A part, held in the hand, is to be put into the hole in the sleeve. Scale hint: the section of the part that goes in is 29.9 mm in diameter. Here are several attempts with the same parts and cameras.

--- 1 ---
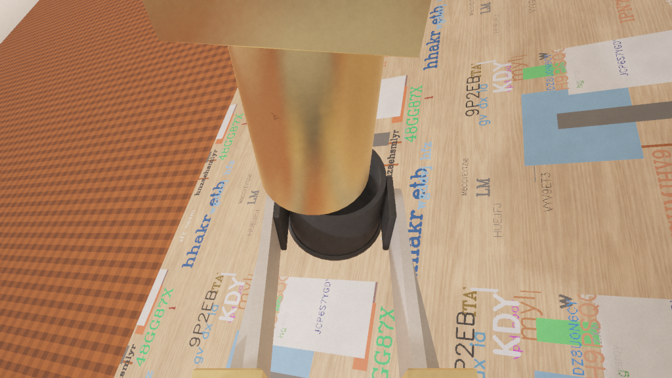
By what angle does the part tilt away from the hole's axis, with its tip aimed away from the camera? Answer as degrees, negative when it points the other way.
-1
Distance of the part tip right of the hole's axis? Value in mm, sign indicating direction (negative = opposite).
-6
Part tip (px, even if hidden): (314, 171)
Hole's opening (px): (334, 174)

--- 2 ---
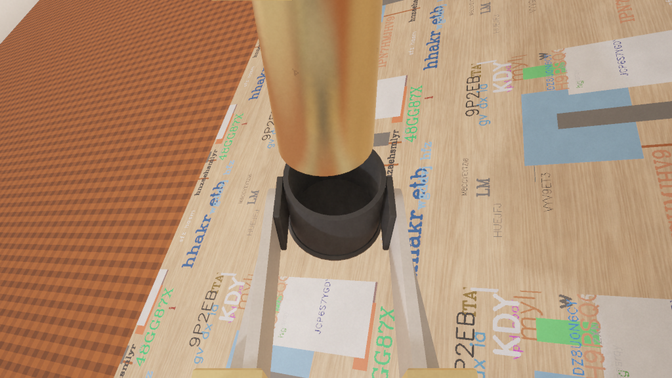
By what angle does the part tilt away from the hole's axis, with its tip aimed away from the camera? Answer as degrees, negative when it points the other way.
-8
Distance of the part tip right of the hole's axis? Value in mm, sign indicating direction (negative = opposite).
-3
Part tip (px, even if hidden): (325, 144)
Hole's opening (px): (334, 174)

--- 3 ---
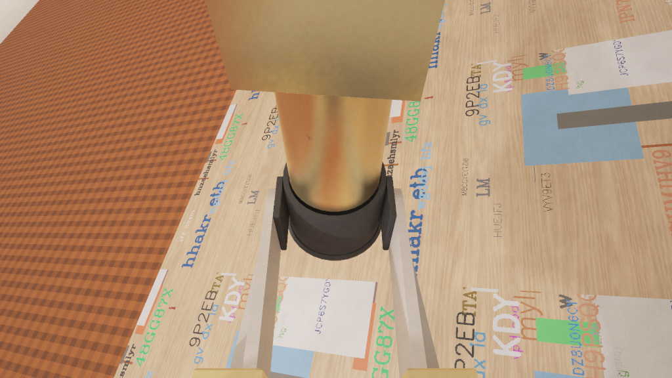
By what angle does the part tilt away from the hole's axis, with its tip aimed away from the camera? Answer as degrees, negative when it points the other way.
0
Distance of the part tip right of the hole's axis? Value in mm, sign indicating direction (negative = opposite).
0
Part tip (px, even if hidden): (334, 174)
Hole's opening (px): (334, 174)

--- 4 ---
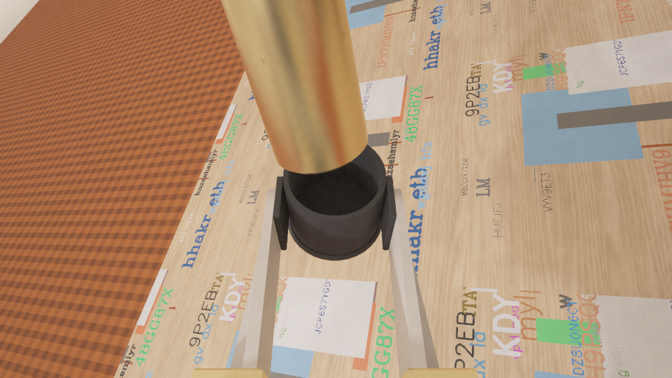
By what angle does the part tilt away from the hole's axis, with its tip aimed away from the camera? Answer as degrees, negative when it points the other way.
-19
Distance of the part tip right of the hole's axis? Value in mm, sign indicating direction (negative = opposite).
-4
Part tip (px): (322, 148)
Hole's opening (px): (334, 174)

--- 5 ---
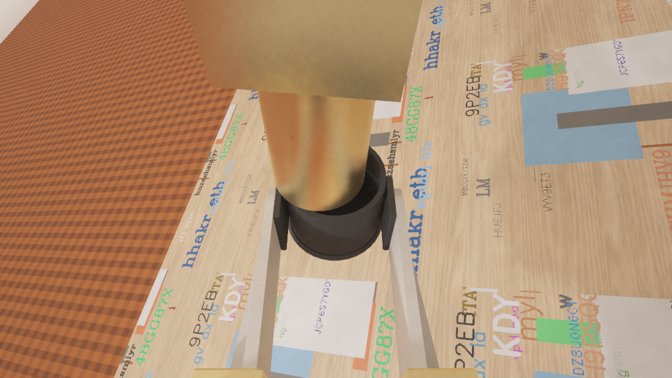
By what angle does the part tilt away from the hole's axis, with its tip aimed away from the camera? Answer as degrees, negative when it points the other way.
0
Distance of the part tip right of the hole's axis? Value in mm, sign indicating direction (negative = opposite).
-5
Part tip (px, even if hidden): (319, 174)
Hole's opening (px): (334, 174)

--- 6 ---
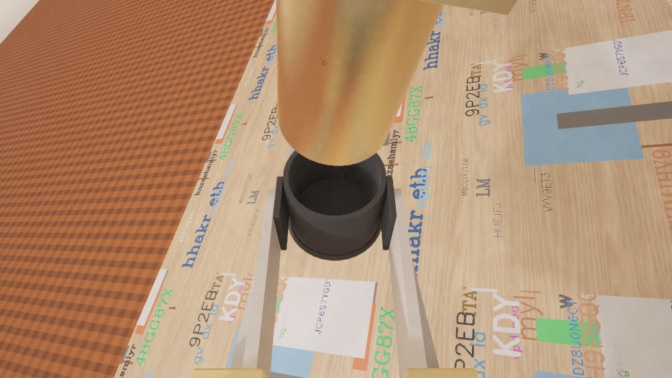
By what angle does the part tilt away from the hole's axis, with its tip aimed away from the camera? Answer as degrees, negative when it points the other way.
7
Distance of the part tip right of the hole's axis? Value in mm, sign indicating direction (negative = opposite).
0
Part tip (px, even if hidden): (333, 119)
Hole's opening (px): (334, 174)

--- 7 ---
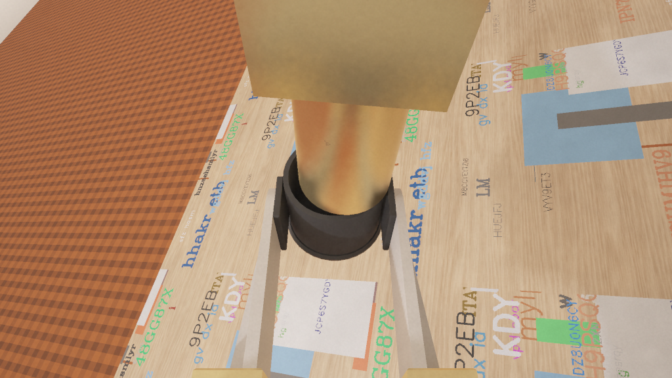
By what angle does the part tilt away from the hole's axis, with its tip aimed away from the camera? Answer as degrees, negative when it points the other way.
1
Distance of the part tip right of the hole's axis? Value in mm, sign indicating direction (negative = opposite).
3
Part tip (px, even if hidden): (344, 176)
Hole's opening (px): (334, 174)

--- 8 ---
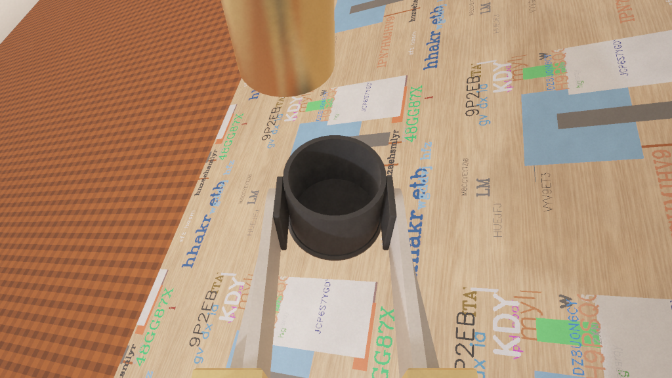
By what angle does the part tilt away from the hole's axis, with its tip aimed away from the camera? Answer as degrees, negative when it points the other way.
0
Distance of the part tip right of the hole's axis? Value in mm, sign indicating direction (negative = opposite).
-13
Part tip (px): (287, 66)
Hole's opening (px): (334, 174)
